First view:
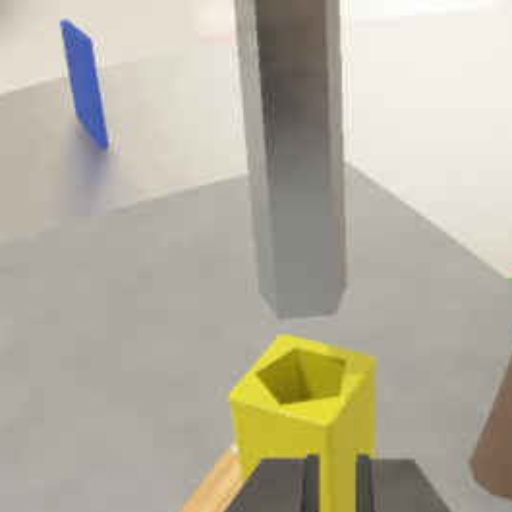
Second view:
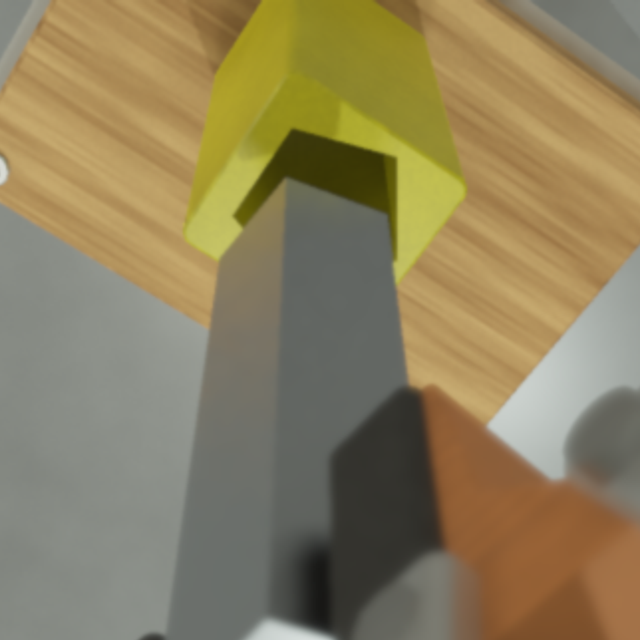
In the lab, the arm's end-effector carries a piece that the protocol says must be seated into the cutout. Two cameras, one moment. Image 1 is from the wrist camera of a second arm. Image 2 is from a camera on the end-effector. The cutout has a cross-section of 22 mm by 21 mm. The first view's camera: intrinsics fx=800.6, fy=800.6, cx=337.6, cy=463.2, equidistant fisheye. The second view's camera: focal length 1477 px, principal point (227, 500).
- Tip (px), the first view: (304, 296)
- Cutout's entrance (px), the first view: (303, 375)
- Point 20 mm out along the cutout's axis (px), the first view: (298, 303)
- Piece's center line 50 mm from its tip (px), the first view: (291, 76)
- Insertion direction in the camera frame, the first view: [0.02, 0.71, 0.70]
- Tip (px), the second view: (309, 261)
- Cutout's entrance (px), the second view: (323, 212)
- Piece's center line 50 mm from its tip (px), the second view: (309, 480)
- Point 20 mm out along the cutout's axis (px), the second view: (324, 272)
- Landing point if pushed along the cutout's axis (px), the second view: (309, 201)
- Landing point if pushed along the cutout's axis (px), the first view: (308, 370)

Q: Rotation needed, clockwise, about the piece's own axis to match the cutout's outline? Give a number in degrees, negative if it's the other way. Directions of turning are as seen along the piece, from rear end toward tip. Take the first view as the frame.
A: -5

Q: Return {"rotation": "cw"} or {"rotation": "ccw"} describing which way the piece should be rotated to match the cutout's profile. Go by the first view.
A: {"rotation": "ccw"}

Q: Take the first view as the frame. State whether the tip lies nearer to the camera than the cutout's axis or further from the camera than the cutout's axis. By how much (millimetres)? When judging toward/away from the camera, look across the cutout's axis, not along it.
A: Further, 1.9 mm

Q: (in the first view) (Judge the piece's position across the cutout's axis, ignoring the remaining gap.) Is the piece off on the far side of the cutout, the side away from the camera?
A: Yes

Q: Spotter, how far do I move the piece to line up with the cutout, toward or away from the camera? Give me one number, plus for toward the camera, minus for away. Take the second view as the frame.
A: -1.5 mm

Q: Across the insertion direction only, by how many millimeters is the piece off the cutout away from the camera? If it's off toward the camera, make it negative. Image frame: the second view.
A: -1.5 mm

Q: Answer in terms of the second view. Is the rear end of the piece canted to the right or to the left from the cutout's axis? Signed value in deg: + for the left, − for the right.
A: 0

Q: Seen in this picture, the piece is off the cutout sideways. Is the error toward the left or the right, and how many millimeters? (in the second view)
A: Toward the left, 1.7 mm

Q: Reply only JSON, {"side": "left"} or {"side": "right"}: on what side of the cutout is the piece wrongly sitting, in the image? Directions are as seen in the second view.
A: {"side": "left"}
